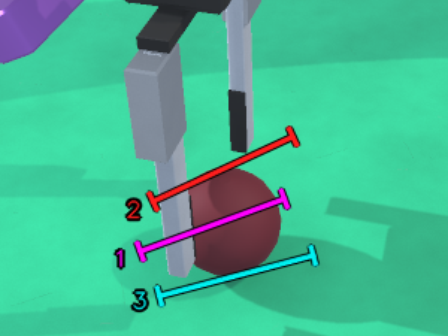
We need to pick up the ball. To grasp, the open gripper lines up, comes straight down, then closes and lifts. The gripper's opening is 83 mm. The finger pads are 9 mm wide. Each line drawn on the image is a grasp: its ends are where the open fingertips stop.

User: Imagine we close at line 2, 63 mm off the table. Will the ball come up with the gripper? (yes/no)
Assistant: no
